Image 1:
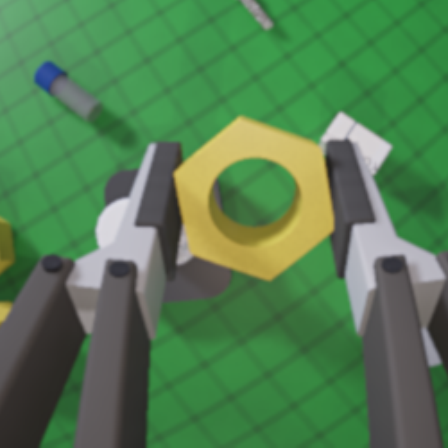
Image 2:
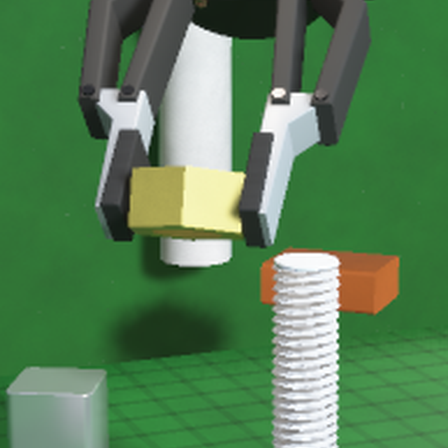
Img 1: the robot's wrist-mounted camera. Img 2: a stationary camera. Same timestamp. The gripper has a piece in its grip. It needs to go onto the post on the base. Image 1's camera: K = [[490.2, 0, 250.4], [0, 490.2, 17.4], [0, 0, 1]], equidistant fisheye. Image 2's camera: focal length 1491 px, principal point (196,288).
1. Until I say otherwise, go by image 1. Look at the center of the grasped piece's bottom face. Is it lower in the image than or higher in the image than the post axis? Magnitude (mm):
higher, 14.6 mm

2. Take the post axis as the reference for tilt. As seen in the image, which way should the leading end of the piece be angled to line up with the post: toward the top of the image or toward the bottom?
bottom

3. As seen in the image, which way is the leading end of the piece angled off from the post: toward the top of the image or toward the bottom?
top
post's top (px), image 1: (131,233)
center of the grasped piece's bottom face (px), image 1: (254,188)
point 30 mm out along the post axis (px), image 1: (103,227)
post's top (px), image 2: (306,259)
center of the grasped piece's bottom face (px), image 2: (187,233)
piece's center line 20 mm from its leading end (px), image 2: (190,176)
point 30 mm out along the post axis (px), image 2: (306,174)
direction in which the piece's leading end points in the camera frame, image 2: [-0.06, 1.00, -0.07]
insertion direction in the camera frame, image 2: [0.01, 0.97, 0.24]
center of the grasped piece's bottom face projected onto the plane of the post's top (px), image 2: (187,262)
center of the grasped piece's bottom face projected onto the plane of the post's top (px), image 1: (254,192)

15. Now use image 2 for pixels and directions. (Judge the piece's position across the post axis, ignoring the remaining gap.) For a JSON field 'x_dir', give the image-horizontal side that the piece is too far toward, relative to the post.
left

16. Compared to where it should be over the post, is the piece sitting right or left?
left

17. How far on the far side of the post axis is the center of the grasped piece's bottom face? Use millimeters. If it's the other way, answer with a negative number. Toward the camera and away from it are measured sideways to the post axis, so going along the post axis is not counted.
-5.5

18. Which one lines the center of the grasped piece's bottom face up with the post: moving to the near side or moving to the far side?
far side
